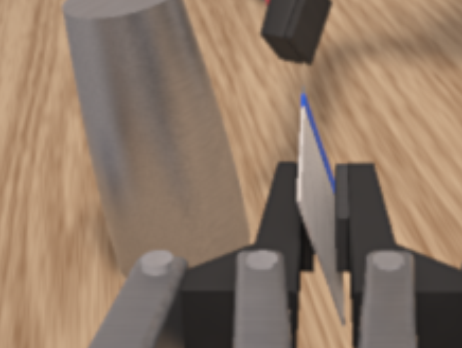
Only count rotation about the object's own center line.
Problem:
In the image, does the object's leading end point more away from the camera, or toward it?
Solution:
away
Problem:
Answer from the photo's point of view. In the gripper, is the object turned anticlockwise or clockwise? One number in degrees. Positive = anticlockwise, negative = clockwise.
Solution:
17
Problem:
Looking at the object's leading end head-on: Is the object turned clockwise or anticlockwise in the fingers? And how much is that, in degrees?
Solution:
clockwise, 17 degrees
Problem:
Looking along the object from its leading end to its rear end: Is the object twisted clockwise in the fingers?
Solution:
yes
